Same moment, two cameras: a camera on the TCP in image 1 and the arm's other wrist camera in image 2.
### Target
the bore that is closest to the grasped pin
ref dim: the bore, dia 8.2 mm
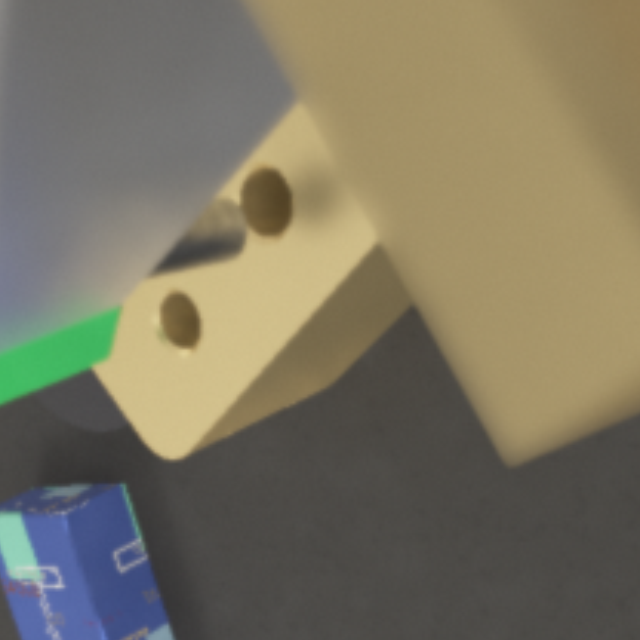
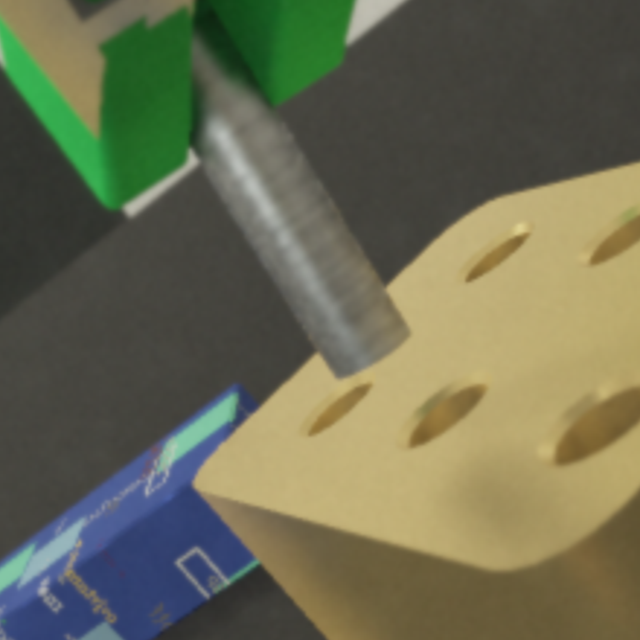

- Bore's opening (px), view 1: (261, 204)
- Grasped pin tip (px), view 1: (225, 230)
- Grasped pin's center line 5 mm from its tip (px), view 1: (191, 236)
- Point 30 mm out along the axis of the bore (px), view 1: (71, 269)
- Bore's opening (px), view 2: (442, 410)
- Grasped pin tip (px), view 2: (373, 354)
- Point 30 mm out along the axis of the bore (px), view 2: (213, 127)
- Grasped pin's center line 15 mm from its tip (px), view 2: (275, 198)
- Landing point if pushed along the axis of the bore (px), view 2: (429, 423)
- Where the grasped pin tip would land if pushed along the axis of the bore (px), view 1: (269, 214)

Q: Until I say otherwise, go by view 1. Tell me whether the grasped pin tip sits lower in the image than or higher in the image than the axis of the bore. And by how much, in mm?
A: 1.4 mm lower

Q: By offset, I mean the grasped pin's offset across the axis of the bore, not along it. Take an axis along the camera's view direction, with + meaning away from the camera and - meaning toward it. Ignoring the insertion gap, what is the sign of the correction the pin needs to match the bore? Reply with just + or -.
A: +

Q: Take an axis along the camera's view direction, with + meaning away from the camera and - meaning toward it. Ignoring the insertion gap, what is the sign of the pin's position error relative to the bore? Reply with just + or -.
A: -

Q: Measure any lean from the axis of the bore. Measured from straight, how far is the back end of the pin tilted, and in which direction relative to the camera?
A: 4.9°, away from the camera

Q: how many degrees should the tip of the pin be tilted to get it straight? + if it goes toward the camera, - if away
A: -4.9°

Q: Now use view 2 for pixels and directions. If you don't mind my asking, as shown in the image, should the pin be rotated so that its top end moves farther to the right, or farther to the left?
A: Its top end should move 7.2° farther to the left.

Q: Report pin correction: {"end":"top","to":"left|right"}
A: {"end":"top","to":"left"}

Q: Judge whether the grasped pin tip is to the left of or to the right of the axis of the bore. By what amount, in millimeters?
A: 1.5 mm left
